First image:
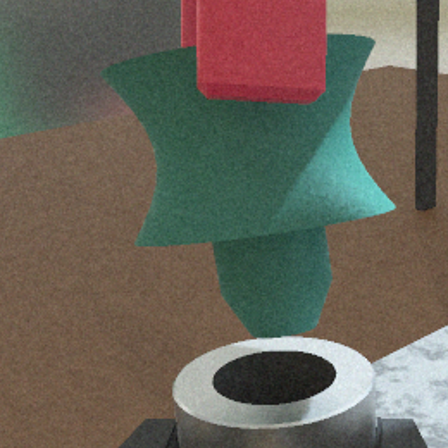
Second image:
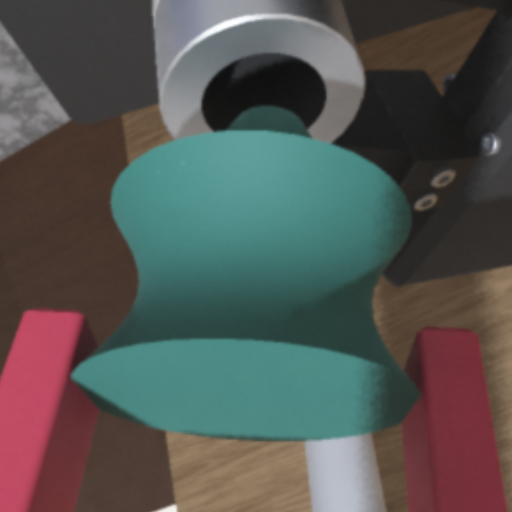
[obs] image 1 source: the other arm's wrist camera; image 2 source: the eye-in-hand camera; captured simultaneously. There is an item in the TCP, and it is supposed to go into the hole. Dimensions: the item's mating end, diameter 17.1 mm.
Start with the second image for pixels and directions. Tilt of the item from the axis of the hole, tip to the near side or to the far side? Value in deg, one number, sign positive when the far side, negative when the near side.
-2
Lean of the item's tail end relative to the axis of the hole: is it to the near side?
no
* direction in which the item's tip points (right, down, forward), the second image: [0.04, -0.87, 0.49]
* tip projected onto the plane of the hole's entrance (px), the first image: (287, 373)
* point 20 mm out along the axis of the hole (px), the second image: (285, 207)
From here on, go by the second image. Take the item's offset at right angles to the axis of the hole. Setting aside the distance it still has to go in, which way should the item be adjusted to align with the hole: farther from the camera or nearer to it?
Farther
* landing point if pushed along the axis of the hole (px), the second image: (262, 94)
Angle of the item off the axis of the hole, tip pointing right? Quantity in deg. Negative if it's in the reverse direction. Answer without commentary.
12
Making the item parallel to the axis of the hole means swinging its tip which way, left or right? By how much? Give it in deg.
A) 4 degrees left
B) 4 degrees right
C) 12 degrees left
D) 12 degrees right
C
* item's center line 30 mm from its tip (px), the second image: (254, 322)
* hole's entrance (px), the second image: (264, 103)
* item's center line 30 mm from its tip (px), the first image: (252, 131)
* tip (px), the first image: (284, 329)
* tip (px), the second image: (269, 130)
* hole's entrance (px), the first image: (274, 375)
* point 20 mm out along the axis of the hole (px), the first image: (265, 254)
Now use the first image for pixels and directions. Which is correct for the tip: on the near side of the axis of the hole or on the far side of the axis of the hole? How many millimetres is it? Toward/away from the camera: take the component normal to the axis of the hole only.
far side, 0.6 mm
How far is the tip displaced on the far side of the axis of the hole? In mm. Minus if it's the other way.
0.6
